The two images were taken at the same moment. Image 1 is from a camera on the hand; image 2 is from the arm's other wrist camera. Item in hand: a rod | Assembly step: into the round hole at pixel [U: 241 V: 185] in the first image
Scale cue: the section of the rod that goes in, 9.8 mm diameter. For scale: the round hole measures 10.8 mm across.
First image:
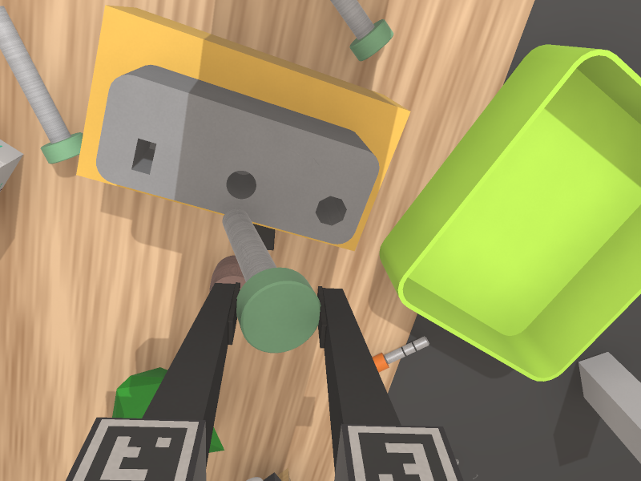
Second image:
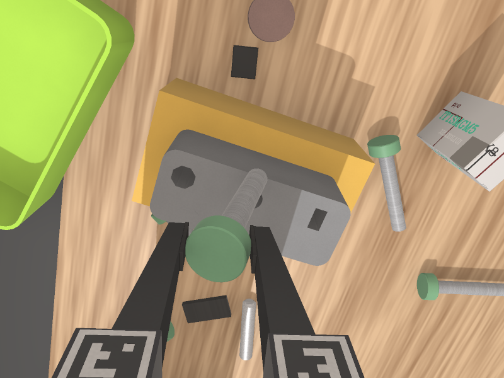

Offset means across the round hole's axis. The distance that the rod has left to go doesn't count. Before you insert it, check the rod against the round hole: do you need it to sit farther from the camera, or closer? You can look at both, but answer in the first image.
Closer
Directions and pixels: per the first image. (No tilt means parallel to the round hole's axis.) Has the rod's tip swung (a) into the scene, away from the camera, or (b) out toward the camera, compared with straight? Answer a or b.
a
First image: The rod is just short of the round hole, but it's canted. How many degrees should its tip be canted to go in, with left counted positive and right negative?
-12°
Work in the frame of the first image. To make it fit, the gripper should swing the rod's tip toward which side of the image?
Right
